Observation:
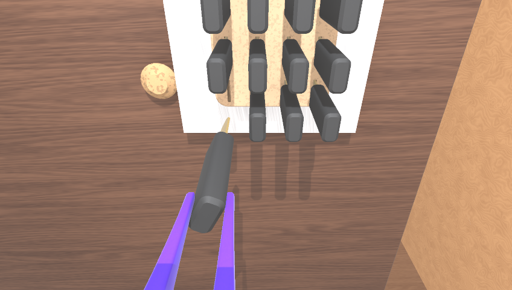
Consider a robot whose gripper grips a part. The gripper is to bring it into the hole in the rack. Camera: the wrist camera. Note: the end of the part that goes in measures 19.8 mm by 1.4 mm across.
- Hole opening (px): (228, 91)
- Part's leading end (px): (224, 123)
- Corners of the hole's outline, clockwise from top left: (226, 80), (229, 80), (231, 102), (227, 102)
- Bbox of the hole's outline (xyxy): [226, 80, 231, 102]
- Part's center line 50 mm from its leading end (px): (216, 164)
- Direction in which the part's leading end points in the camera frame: [0.00, -0.53, 0.85]
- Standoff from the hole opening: 66.8 mm
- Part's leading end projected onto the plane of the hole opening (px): (231, 89)
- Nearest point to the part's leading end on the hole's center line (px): (221, 125)

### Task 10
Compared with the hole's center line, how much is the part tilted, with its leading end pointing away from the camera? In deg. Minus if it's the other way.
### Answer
0

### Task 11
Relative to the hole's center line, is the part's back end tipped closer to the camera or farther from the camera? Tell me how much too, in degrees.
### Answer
0°

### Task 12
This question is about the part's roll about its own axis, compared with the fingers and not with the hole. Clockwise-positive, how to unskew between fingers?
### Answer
-27°

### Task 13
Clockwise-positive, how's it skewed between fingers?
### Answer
+27°

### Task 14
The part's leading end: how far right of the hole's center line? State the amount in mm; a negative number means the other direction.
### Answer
2.0

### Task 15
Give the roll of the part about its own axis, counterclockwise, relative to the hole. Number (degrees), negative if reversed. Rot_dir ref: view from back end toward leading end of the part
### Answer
-27

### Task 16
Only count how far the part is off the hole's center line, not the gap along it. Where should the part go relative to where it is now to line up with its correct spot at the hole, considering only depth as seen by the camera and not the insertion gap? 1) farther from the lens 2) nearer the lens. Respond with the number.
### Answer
1

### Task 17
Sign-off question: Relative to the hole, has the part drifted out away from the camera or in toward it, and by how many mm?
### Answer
In toward the camera, 2.3 mm
